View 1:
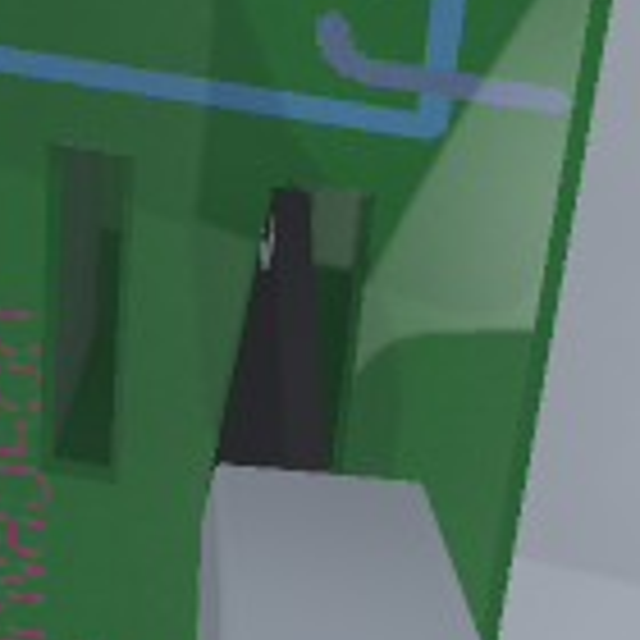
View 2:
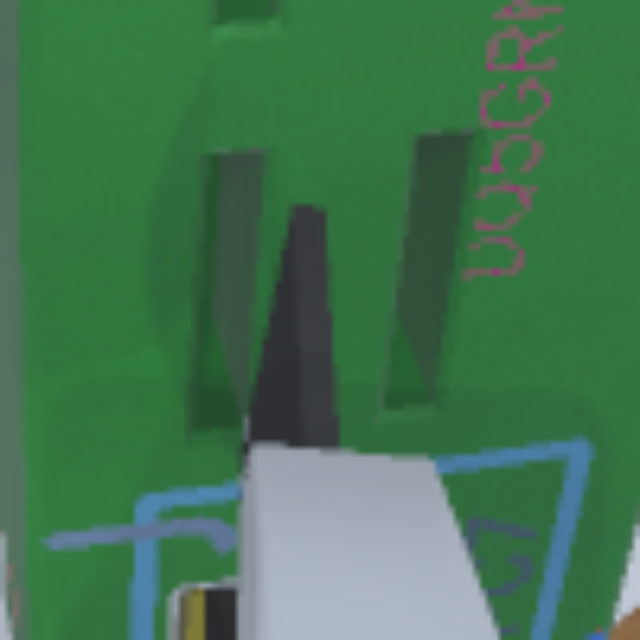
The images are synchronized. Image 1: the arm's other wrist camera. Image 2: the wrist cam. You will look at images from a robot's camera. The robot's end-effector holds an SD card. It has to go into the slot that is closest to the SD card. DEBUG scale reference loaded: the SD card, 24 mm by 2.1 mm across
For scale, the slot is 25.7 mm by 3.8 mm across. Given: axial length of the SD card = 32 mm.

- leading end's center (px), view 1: (256, 339)
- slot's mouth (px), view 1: (312, 358)
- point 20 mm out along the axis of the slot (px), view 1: (255, 608)
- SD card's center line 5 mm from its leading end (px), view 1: (259, 399)
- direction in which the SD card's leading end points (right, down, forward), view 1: [-0.06, -0.57, 0.82]
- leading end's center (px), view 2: (279, 336)
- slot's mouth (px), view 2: (229, 304)
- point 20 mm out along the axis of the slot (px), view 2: (296, 520)
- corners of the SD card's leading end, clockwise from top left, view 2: (292, 202), (324, 205), (267, 457), (238, 454)
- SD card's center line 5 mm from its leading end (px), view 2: (281, 387)
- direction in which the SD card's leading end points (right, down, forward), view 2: [-0.06, -0.57, 0.82]
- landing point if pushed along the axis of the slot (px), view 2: (275, 322)
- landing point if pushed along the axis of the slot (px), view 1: (261, 323)
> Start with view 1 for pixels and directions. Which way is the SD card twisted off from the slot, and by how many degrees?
Clockwise, 6°
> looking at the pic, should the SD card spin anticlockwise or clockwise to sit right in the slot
anticlockwise
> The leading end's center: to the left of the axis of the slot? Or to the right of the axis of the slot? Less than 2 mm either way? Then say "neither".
left
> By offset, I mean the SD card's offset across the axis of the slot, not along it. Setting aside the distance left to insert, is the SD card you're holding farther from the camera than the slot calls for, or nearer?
Nearer
